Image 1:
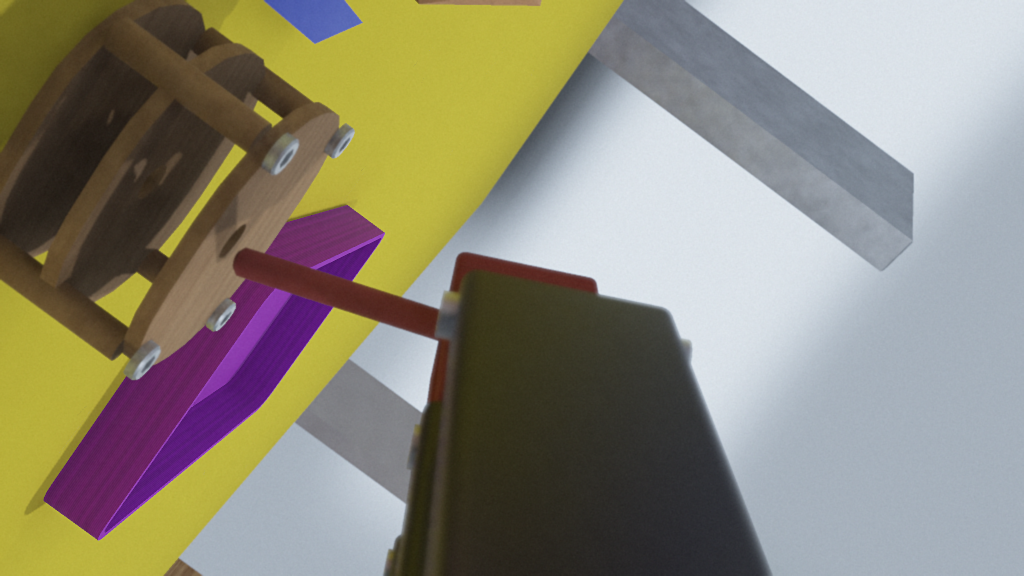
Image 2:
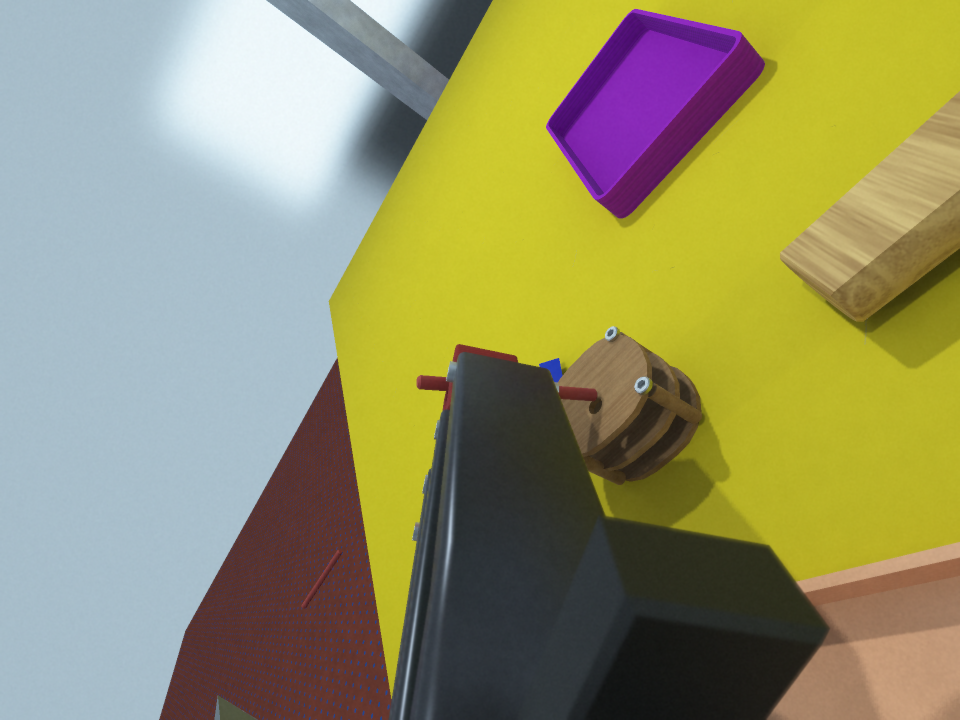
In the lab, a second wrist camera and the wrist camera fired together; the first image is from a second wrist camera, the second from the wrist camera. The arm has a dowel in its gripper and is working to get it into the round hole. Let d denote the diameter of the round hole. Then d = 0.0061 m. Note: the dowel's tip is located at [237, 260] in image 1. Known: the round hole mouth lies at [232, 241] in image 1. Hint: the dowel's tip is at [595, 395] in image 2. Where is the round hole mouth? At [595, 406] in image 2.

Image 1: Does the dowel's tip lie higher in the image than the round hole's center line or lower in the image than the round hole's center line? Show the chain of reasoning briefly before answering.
Leading end at [237, 260], round hole at [232, 241]
Gap along the axis ≈ 1.7 mm
Pushed straight in, it lands at [228, 253]
Its miss has a component of 12.6 px toward the bottom of the picture
Scale that way ≈ 7.02 px/mm
Offset = 12.6 / 7.02 = 1.8 mm
Answer: lower
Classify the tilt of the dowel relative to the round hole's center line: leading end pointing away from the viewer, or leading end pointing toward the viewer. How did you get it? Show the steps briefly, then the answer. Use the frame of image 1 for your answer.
If it were straight, the dowel would be seen about 79° from end-on
It's seen about 67° from end-on
Its tail end leans 79 - 67 = 12° toward the viewer, so its leading end points away from the viewer
Answer: away
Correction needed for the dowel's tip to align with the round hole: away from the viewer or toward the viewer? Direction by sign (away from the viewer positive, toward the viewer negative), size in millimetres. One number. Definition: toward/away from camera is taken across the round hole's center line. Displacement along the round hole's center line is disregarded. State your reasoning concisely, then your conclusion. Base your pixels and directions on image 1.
Image 1: leading end at [237, 260], round hole at [232, 241]
Image 2: leading end at [595, 395], round hole at [595, 406]
Let g be the gap along the axis, d the offset away from image 1's camera, and s the offset downward in image 1
s ≈ 1.8 mm
In image 1 it looks 2.2 mm out along the axis: 0.98 g + 0.2 d = 2.2
In image 2 it looks -3.3 mm across the axis (down is positive): -0.71 d - 0.7 s = -3.3
Solving: g = 1.7 mm, d = 2.9 mm
Answer: -2.9
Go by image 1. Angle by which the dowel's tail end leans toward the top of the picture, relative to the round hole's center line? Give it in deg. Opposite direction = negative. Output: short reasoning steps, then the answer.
Leading end at [237, 260]
20 mm back along its center line: [365, 301]
If it were straight, that would be at [349, 342]
The difference has a component of 42.2 px toward the top of the picture
At about 7.0 px/mm, that's 42.2 / 7.0 = 6.0 mm
Its tail end leans asin(6.0 / 20) = 17° that way, so its leading end points toward the bottom of the picture
Answer: 17
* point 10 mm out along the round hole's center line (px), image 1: [289, 282]
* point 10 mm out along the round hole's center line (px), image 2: [574, 394]
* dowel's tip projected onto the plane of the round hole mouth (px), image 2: [598, 397]
